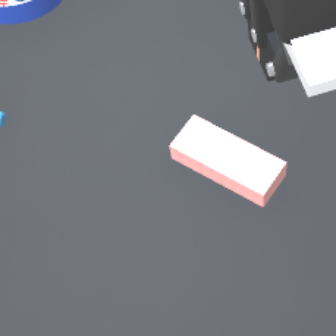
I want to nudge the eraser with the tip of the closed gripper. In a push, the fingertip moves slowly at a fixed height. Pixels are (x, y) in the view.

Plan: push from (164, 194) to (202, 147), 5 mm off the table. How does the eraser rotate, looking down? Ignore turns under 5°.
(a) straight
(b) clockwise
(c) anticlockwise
b
